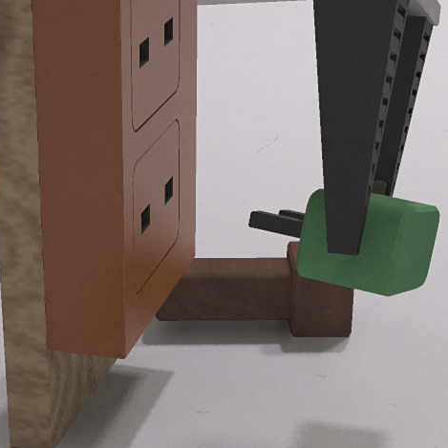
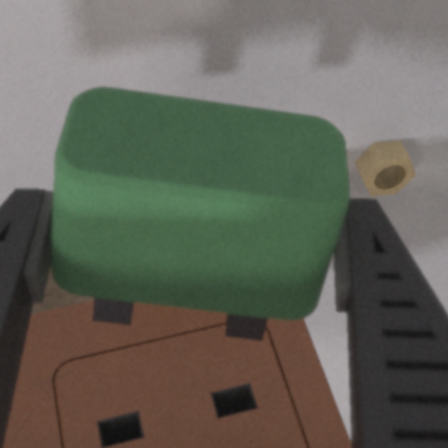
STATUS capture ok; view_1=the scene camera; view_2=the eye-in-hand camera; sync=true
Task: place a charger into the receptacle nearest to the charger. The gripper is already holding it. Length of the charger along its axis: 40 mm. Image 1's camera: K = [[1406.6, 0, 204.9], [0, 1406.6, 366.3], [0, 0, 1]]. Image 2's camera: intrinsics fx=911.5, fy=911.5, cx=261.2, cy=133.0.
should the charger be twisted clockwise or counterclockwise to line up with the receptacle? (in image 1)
counterclockwise
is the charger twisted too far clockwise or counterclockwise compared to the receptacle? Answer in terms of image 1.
clockwise
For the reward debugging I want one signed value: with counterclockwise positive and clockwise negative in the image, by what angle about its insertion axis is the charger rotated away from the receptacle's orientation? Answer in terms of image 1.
-18°
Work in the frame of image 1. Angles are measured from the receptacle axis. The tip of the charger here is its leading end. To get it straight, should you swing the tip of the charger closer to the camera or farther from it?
closer
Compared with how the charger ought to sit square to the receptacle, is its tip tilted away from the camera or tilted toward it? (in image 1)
Away from the camera
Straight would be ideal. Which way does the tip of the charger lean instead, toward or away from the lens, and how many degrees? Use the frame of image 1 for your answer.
Away from the lens, 8°
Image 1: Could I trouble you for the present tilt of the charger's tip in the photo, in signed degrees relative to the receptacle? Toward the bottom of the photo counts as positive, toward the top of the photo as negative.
-7°
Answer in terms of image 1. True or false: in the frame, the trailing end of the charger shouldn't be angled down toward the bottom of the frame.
True
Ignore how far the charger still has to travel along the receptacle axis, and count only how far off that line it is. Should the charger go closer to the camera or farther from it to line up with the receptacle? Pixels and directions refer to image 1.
Farther
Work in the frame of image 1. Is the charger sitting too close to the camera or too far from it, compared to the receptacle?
Too close
